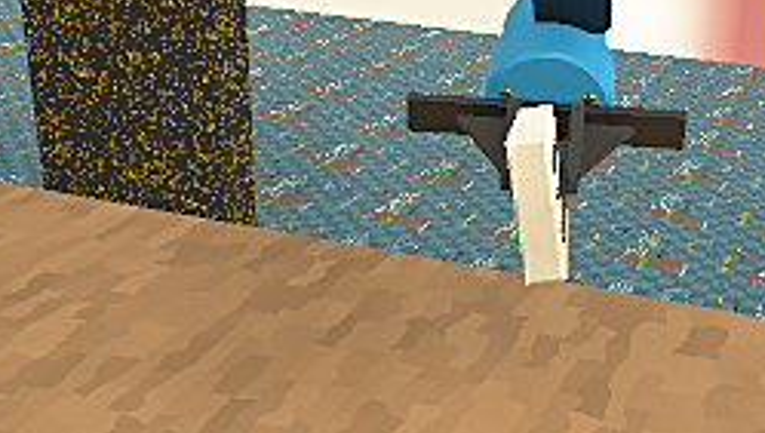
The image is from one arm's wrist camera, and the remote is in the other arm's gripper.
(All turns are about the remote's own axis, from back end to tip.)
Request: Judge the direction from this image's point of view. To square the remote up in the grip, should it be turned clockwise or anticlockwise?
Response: Clockwise

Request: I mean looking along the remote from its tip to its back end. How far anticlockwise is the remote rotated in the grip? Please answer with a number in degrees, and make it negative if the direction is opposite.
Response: 12

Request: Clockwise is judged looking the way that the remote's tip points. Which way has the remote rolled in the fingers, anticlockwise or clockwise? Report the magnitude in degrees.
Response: 12° clockwise
